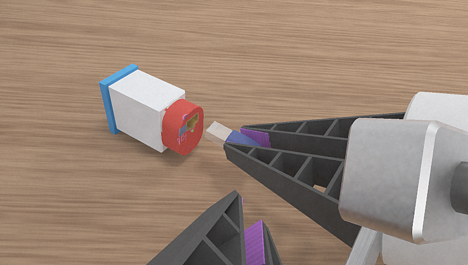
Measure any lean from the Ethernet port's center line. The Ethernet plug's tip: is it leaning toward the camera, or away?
toward

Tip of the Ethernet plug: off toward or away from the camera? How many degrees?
Toward, 9°

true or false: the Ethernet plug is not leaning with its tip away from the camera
true
